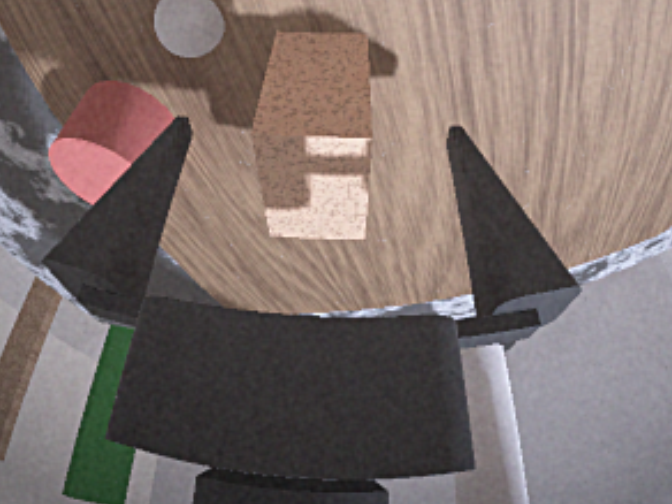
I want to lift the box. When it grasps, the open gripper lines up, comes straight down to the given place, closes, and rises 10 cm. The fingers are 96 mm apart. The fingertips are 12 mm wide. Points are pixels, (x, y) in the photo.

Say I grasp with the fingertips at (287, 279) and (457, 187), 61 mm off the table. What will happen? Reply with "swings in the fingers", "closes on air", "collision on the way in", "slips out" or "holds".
closes on air
